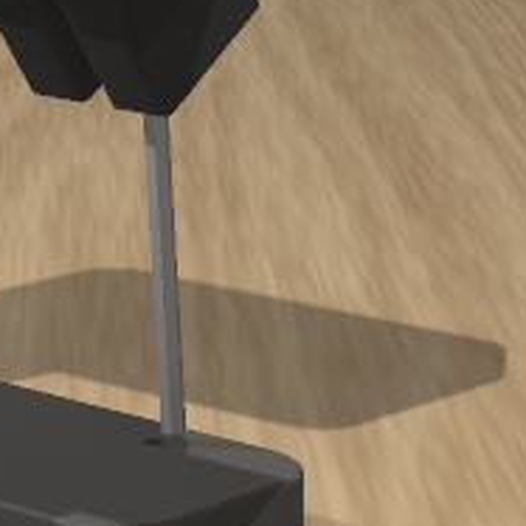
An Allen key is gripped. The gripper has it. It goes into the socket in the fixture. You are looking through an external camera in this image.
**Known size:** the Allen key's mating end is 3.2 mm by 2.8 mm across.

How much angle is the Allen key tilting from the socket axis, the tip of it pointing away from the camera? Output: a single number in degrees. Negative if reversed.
-3
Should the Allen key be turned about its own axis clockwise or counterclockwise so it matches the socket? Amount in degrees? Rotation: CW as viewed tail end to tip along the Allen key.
Can't tell exactly from this view: probably between 28 degrees clockwise and 23 degrees counterclockwise. I'd look again from closer, or from another side.
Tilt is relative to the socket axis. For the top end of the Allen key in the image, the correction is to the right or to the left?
right
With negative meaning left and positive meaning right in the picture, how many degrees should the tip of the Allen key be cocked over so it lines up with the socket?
-3°
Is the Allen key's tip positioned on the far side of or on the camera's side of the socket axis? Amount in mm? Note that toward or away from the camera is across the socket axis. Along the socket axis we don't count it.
0.2 mm to the camera's side
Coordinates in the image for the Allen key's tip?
[174, 433]
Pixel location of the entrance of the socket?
[156, 442]
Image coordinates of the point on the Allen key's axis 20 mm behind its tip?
[165, 275]
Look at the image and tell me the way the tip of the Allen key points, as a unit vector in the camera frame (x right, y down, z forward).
[0.04, 0.94, 0.33]
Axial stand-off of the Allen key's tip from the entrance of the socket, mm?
1.2 mm
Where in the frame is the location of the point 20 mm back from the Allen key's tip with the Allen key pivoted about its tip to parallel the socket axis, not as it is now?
[173, 277]
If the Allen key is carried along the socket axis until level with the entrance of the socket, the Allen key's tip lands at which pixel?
[174, 442]
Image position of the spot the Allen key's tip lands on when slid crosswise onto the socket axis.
[156, 432]
